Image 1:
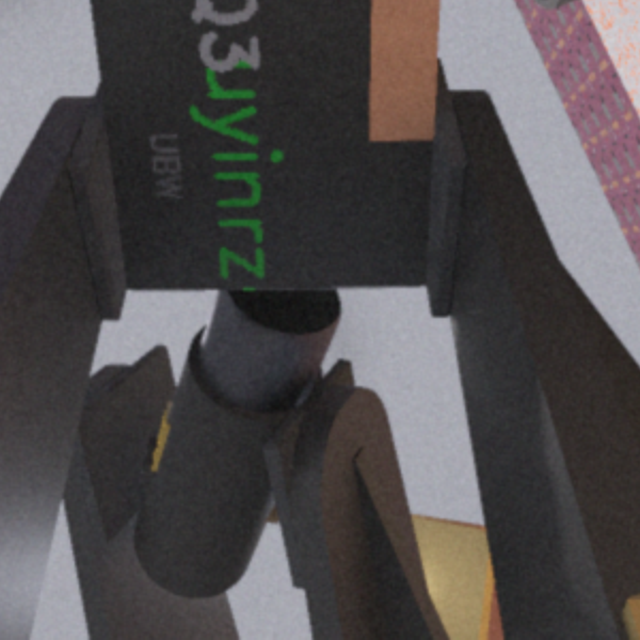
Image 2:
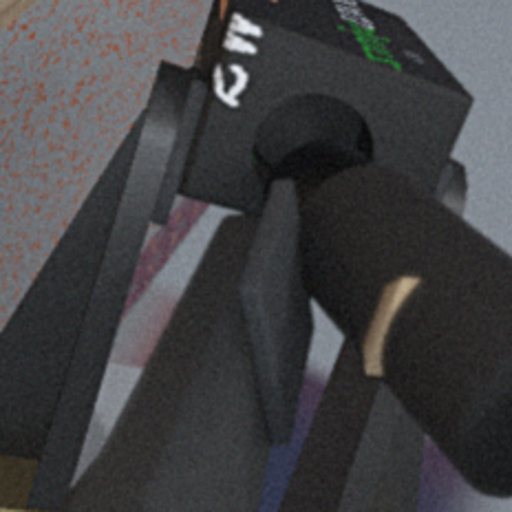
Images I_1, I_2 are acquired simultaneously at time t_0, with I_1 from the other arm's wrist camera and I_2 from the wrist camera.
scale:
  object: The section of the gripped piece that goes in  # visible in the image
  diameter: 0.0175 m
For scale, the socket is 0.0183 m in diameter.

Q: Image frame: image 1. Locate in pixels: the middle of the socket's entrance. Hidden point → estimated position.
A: x=292, y=238
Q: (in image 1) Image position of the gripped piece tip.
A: x=283, y=290
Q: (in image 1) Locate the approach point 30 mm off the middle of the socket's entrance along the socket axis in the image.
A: x=296, y=403
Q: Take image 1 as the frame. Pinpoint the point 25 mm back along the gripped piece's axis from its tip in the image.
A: x=239, y=413
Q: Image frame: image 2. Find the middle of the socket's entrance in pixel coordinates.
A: x=314, y=153
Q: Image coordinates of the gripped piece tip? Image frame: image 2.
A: x=316, y=194
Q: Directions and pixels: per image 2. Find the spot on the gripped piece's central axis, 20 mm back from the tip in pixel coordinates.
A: x=378, y=253
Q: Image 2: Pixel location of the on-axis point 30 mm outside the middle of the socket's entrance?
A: x=338, y=238
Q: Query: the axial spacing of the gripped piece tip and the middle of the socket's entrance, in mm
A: 6
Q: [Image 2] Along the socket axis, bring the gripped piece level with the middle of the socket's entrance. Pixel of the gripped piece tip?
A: x=312, y=179
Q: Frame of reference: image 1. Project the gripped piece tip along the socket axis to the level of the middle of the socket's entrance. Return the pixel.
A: x=282, y=254
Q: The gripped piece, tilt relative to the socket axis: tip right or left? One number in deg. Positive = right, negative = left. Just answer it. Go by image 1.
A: 17
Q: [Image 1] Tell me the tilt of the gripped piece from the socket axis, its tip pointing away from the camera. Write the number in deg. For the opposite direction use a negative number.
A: -5
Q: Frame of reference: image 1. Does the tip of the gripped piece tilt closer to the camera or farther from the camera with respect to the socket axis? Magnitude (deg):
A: 5° closer
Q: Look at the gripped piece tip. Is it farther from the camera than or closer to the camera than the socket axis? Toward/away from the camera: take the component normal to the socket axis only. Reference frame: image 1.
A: Closer
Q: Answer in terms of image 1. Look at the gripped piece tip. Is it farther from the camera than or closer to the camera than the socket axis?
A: Closer
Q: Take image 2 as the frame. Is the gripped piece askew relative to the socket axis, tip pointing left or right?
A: Left
